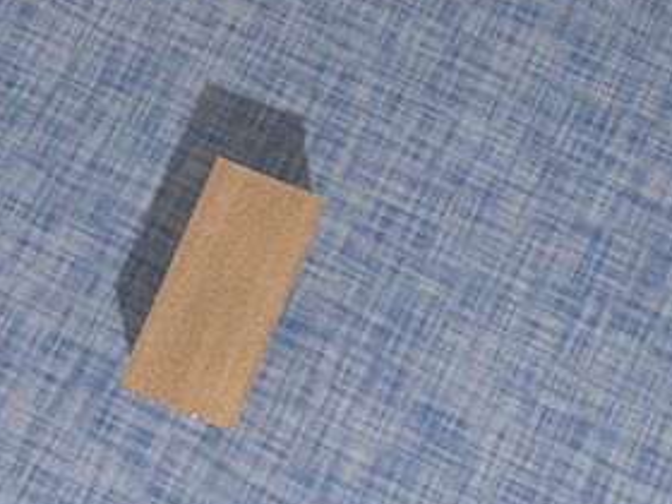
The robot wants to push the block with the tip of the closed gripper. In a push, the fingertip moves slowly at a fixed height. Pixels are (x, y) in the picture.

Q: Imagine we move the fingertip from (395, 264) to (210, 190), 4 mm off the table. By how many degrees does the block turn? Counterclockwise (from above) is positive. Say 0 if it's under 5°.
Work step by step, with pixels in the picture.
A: In the picture, it goes mostly left.
The center of mass is at (225, 299). Projected to the push's height, it's at (226, 304).
The push's line passes above the center of mass.
Pushing left, above the center of mass, turns it counterclockwise.
Answer: 45
